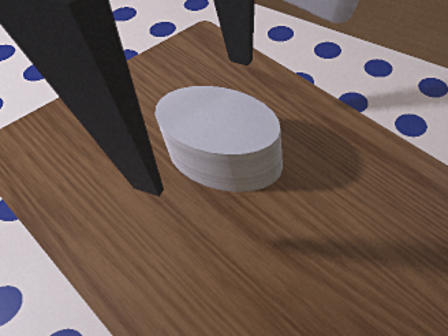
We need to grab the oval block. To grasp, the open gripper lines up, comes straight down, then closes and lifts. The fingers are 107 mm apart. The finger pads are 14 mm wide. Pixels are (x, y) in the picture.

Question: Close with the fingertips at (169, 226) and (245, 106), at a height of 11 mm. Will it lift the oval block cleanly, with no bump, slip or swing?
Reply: Yes
